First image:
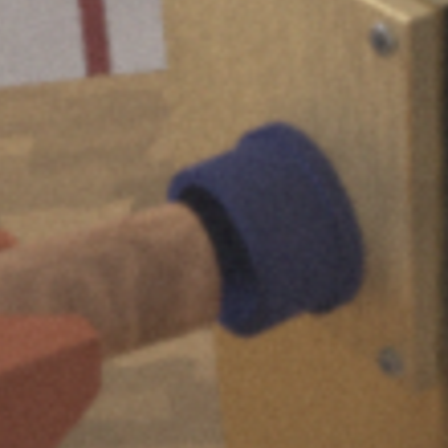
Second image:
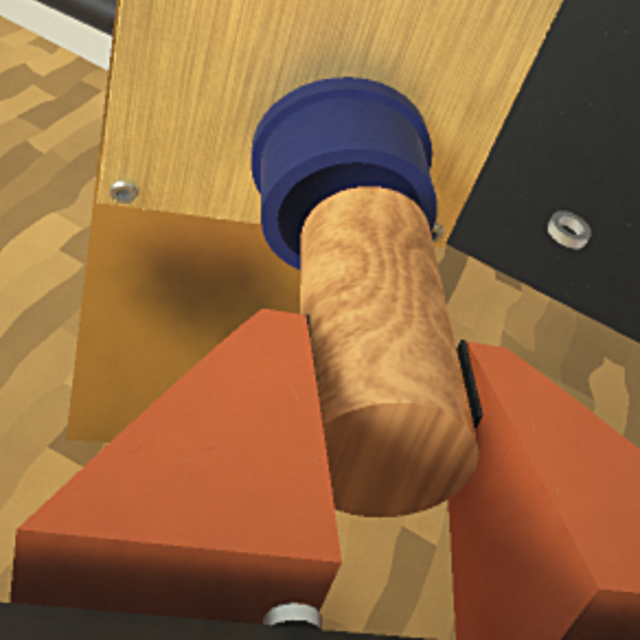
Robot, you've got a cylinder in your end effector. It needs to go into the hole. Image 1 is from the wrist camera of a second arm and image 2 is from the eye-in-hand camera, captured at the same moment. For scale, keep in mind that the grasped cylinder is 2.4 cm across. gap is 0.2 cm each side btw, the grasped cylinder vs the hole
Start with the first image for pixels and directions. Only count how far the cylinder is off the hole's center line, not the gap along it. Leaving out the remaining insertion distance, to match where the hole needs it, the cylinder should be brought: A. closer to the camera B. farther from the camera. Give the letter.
B
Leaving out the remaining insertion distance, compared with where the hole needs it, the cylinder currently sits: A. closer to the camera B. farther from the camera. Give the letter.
A
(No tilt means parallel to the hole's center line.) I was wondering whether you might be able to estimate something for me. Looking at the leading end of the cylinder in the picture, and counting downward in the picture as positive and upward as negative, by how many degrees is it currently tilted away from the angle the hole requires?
+6.8°
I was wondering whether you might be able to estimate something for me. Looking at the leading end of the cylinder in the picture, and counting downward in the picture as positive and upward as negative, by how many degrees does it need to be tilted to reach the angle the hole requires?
-6.8°
